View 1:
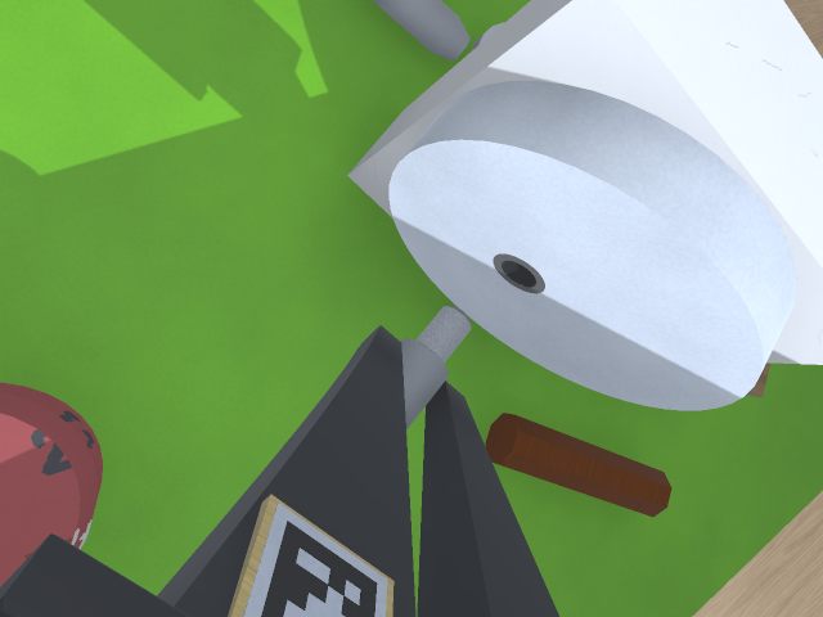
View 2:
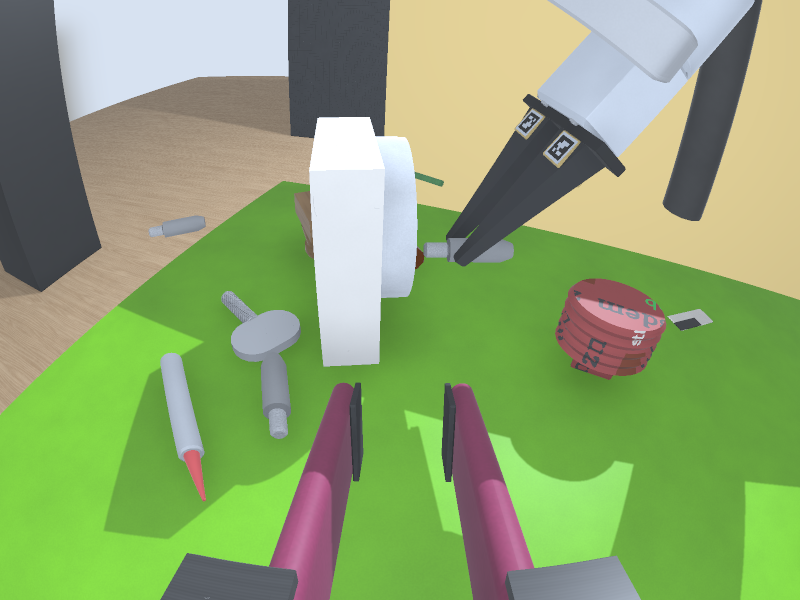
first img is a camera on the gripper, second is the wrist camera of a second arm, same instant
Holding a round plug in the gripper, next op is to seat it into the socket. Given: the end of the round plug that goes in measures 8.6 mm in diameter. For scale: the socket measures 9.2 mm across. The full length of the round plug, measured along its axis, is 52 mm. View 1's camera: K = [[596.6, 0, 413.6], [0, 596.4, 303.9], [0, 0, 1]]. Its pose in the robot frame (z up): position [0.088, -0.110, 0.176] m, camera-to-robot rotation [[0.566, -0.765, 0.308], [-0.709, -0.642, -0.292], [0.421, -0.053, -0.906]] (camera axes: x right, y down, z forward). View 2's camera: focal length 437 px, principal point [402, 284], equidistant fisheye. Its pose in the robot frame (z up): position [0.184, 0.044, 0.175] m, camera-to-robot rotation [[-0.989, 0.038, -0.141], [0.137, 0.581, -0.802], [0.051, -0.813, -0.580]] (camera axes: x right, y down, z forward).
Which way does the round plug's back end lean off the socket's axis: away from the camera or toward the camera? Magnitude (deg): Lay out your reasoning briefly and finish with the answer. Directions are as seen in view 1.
If it were straight, the round plug would be seen about 70° from end-on
It's seen about 68° from end-on
Its back end leans 70 - 68 = 2° toward the camera, so its tip points away from the camera
So: Toward, 2°

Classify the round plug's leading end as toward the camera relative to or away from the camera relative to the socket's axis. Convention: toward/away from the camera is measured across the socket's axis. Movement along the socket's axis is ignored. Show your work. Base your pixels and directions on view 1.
View 1: tip at [459, 314], socket at [518, 274]
View 2: tip at [423, 249], socket at [404, 228]
Let g be the gap along the axis, d the offset away from view 1's camera, and s the offset to the right in view 1
s ≈ -5.9 mm
In view 1 it looks 15.8 mm out along the axis: 0.9 g + 0.44 d + 0.01 s = 15.8
In view 2 it looks 12.1 mm across the axis (down is positive): 0.62 d - 0.79 s = 12.1
Solving: g = 11.8 mm, d = 12.0 mm
So: Away
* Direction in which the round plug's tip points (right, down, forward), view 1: [0.61, -0.72, 0.34]
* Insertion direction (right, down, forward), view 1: [0.57, -0.77, 0.31]
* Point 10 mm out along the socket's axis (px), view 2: [422, 228]
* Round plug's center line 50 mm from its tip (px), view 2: [508, 250]
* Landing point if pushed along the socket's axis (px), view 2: [403, 250]
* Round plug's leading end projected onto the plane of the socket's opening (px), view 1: [485, 278]

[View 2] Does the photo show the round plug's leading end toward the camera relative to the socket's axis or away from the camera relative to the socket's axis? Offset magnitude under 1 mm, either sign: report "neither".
Away

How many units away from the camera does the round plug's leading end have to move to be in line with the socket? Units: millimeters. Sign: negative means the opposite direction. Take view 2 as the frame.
-6.3

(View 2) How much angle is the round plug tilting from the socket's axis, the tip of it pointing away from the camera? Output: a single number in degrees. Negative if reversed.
4
